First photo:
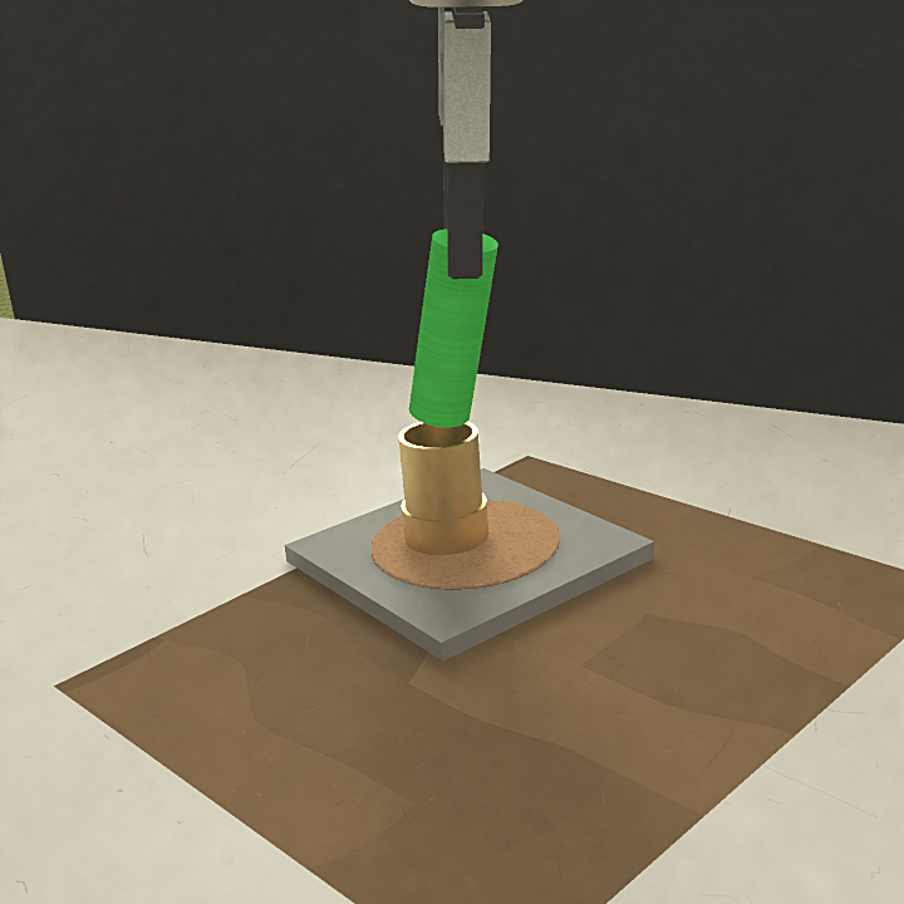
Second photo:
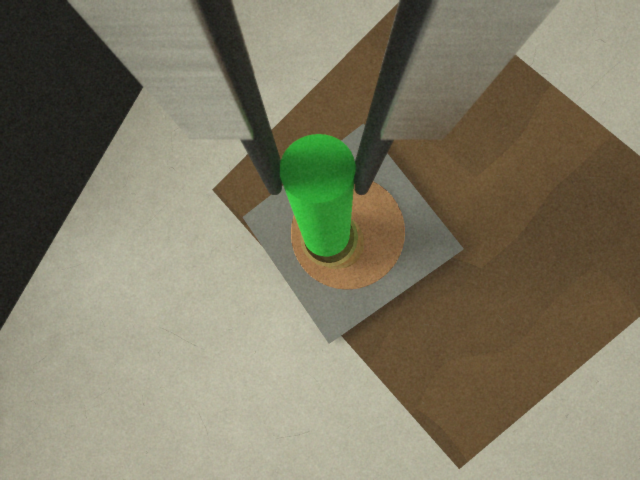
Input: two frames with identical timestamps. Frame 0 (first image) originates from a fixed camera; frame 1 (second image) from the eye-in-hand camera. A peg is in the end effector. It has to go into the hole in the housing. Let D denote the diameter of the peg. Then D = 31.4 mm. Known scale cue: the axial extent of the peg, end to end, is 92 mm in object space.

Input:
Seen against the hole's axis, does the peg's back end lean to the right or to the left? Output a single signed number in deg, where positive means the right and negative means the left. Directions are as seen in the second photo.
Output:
+7

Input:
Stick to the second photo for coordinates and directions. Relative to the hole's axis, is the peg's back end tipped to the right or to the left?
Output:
right

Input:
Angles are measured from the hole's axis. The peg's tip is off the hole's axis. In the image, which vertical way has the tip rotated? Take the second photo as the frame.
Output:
Down

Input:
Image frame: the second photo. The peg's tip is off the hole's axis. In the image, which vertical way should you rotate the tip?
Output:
Up

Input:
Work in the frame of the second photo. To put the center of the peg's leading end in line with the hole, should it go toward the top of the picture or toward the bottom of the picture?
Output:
down

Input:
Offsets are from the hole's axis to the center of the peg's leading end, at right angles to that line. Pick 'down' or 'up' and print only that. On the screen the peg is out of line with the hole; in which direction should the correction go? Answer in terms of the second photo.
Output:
down
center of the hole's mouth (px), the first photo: (438, 433)
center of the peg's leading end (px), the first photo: (439, 412)
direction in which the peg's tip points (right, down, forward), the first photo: [-0.14, 0.87, 0.48]
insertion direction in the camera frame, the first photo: [0.07, 0.92, 0.38]
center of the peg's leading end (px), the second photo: (326, 233)
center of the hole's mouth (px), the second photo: (328, 237)
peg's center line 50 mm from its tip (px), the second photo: (322, 205)
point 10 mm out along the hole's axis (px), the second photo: (326, 236)
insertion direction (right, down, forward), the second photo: [0.18, 0.07, 0.98]
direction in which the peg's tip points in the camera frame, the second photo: [0.06, 0.28, 0.96]
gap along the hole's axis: 1.1 cm
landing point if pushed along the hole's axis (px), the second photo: (328, 235)
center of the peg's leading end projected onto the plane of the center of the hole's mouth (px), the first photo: (441, 433)

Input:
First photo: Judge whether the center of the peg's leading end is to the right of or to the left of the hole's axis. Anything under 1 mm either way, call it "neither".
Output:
right
